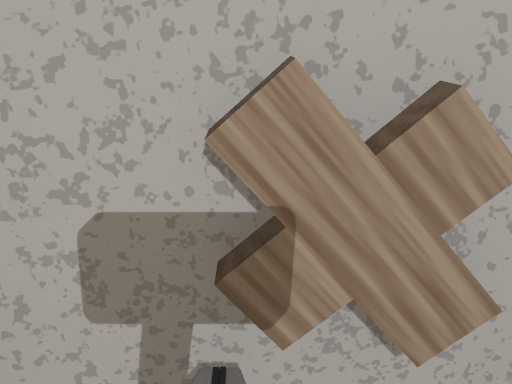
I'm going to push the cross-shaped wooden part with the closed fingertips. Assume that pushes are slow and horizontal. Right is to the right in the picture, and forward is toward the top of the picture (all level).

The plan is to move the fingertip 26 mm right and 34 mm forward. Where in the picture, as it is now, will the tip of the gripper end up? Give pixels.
[308, 275]

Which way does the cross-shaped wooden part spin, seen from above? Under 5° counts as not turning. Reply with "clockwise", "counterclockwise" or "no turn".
no turn
